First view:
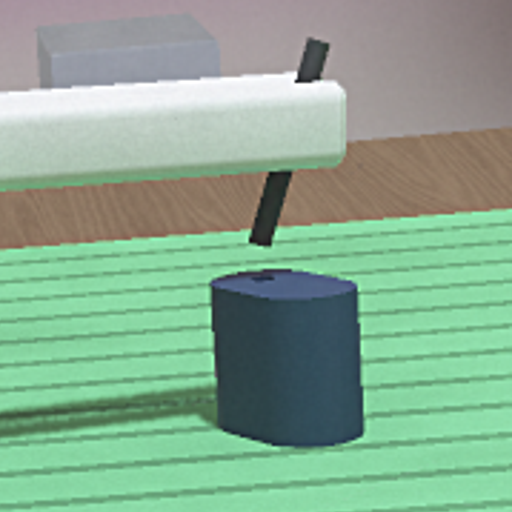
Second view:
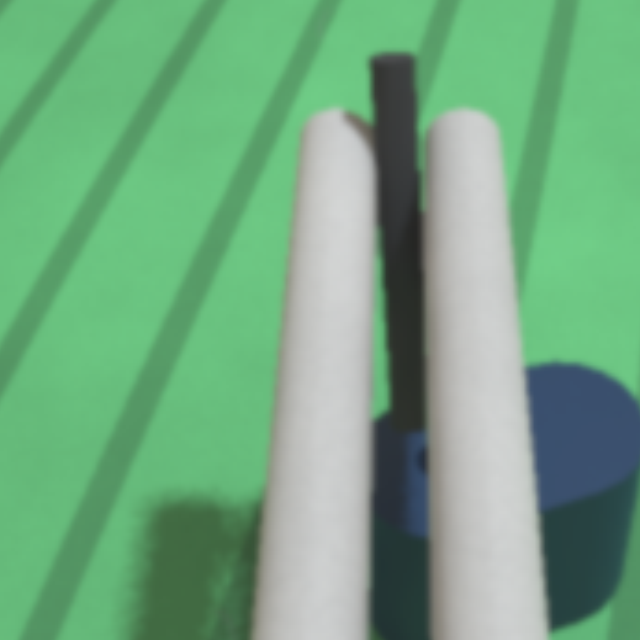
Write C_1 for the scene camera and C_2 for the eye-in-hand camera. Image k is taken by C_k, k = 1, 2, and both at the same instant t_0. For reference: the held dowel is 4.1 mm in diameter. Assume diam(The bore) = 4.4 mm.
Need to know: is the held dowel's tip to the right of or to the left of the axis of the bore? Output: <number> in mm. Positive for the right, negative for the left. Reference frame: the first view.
-0.3
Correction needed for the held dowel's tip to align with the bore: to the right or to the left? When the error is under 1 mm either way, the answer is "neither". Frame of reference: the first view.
neither
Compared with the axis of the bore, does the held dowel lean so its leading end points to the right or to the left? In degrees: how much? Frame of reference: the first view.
20° left
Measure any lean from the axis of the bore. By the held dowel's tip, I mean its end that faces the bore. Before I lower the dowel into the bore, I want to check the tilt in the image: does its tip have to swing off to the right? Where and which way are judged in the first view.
Yes
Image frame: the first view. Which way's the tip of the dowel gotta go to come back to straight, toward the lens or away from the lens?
Away
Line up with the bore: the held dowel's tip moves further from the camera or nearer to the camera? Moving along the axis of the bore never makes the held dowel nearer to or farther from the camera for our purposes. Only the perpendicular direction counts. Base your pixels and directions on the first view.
nearer
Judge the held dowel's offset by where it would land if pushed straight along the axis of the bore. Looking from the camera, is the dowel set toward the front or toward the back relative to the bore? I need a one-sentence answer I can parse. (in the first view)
It is set toward the back.
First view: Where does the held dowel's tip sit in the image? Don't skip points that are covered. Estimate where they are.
x=259, y=245
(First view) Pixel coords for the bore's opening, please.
x=262, y=278
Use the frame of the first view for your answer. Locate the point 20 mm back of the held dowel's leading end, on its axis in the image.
x=291, y=134
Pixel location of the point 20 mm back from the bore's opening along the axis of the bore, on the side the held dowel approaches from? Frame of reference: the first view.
x=256, y=165
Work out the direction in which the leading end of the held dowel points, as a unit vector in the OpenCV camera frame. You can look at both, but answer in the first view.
[-0.27, 0.93, 0.23]
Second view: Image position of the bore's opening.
x=437, y=459
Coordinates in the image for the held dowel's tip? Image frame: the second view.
x=411, y=423
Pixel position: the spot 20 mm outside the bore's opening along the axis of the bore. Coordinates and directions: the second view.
x=435, y=324
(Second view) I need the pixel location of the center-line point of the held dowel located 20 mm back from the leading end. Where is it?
x=401, y=233
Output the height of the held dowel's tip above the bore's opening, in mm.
5.6
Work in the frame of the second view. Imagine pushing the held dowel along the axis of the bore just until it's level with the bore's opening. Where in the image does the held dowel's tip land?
x=412, y=457
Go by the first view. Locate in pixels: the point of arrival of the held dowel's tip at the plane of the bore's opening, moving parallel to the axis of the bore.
x=260, y=276
